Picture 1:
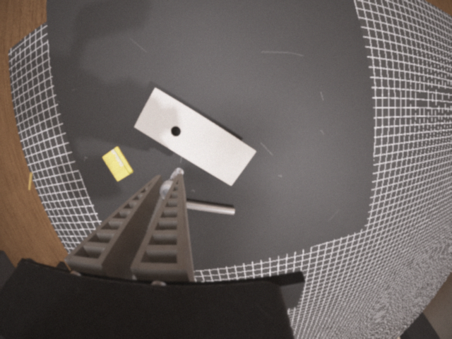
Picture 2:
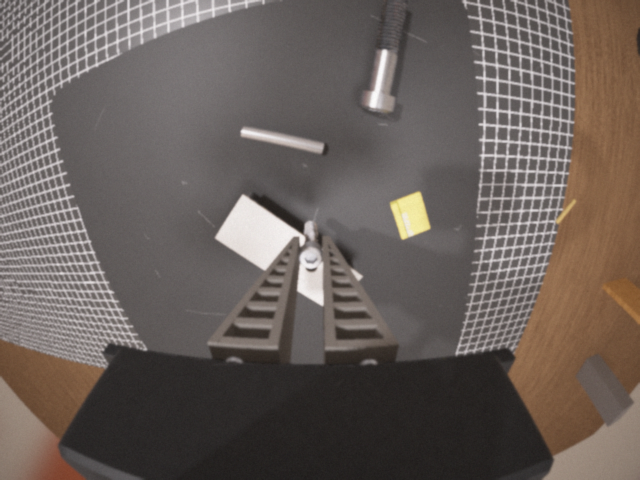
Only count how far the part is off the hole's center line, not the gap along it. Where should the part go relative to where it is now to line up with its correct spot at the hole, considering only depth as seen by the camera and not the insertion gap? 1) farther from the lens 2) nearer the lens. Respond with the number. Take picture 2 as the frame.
1

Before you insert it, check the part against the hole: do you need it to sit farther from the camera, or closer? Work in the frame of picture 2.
Farther

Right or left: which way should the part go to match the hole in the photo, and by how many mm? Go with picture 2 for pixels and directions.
Right, 1.8 mm
